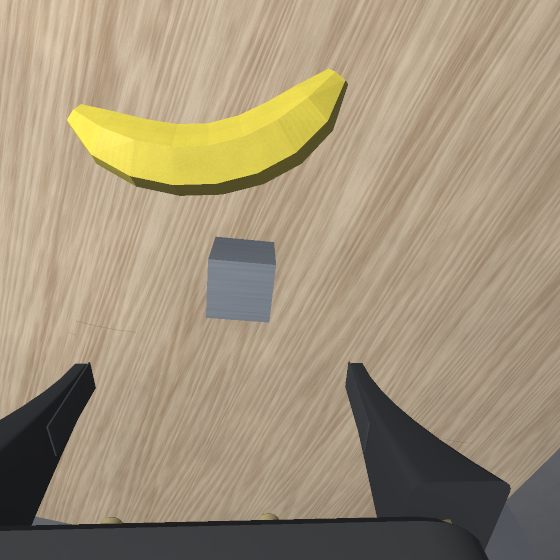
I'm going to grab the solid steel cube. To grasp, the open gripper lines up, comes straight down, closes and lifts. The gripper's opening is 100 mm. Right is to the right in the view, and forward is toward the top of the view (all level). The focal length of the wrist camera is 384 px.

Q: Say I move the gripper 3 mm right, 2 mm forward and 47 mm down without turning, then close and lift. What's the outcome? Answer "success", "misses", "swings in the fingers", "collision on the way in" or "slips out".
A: misses

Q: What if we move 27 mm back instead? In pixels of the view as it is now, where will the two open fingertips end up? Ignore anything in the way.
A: [106, 426] and [341, 424]

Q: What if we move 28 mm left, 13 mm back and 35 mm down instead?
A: [68, 351] and [274, 350]
